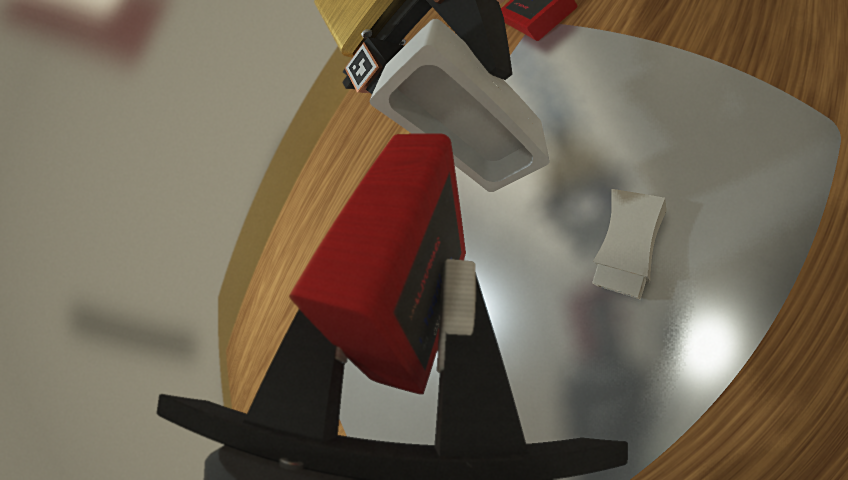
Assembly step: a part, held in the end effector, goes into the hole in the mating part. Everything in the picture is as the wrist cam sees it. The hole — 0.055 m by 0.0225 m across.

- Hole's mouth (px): (466, 131)
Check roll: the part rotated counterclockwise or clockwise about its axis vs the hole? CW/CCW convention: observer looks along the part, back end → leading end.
Clockwise
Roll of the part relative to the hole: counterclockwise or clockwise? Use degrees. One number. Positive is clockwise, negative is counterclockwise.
36
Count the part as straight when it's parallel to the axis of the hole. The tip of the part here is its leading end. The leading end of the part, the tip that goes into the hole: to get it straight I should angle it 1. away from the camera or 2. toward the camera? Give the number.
2
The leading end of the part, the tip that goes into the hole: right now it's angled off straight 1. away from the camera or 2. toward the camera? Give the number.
1
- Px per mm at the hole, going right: 3.0
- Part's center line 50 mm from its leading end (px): (371, 355)
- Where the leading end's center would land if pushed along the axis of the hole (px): (440, 147)
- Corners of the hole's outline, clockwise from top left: (382, 102), (428, 58), (538, 161), (491, 185)
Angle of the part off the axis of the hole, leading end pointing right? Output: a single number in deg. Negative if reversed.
10
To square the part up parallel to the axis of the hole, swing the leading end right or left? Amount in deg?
Left, 10 degrees
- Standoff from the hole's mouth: 25.5 mm
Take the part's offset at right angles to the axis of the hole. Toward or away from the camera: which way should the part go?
Toward the camera
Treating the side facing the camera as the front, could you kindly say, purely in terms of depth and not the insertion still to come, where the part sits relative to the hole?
Behind it
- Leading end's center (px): (433, 203)
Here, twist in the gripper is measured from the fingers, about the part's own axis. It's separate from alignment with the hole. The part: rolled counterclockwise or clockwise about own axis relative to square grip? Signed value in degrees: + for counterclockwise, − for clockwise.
13
